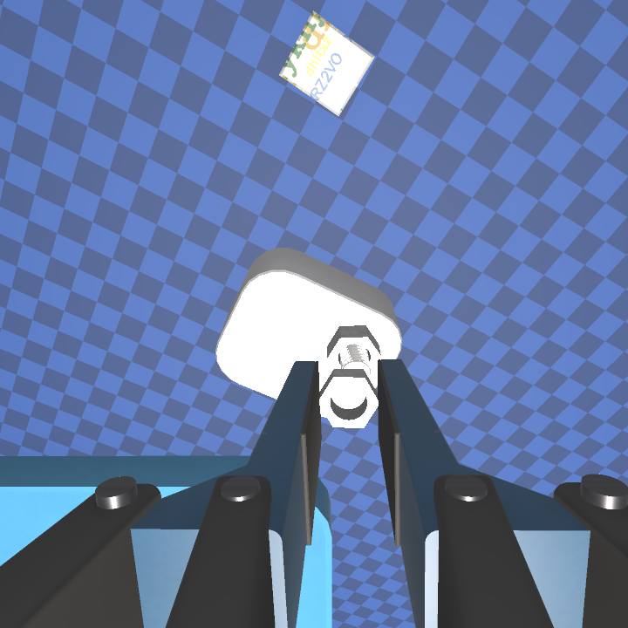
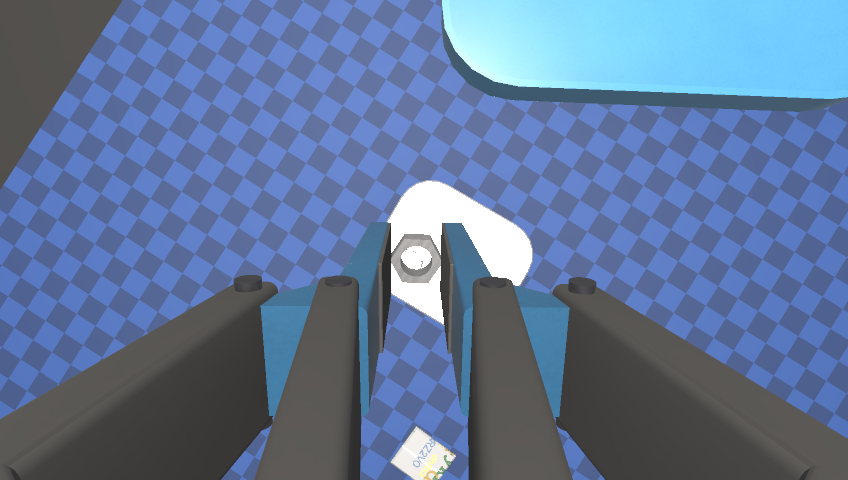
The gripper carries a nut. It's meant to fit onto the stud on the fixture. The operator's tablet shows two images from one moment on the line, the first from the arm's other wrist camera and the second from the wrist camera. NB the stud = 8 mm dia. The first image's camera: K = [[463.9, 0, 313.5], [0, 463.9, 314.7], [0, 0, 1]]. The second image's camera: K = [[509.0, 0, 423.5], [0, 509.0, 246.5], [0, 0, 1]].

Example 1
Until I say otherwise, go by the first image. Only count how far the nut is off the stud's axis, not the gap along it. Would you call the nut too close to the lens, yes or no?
No
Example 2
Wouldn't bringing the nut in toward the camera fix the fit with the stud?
Yes
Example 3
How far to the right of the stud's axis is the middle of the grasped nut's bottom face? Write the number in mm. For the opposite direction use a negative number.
-2.4
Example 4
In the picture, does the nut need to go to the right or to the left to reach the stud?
It needs to go to the right.
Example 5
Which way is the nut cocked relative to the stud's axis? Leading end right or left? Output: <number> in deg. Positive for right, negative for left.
1
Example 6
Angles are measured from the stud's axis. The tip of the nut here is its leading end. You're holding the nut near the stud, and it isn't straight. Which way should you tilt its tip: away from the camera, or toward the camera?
toward
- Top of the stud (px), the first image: (355, 373)
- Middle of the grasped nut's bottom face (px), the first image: (348, 392)
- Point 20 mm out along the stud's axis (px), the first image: (361, 426)
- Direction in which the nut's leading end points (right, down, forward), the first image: [0.06, -0.20, 0.98]
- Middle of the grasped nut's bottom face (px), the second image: (416, 254)
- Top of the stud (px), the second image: (409, 263)
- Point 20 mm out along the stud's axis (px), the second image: (405, 263)
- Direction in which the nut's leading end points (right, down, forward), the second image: [-0.01, -0.27, 0.96]
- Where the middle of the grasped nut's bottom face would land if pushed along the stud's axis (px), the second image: (416, 254)
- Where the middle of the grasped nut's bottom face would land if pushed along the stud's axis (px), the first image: (347, 381)
